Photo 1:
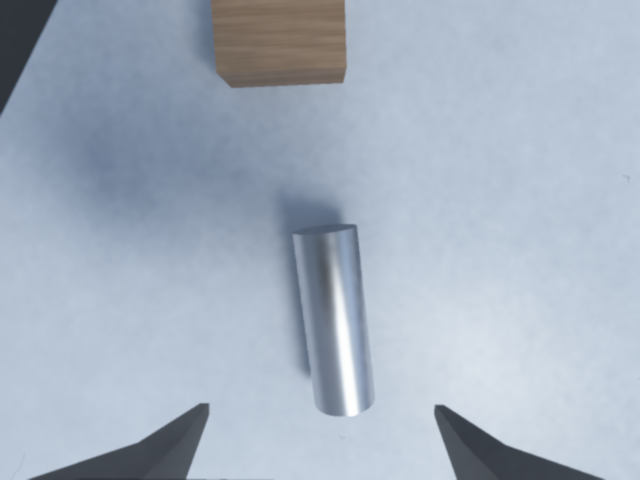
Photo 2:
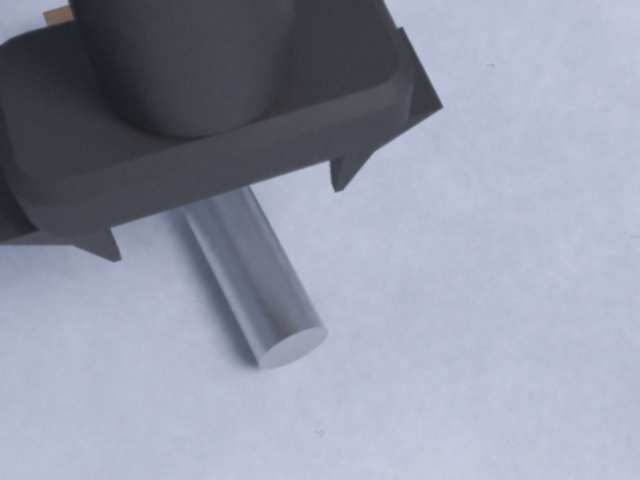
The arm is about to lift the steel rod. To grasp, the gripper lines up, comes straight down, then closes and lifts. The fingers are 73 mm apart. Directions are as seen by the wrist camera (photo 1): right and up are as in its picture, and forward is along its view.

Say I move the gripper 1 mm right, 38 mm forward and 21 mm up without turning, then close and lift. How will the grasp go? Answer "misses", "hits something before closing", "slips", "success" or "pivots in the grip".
misses

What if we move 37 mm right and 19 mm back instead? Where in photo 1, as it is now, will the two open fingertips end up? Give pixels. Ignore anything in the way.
(324, 437) and (587, 439)
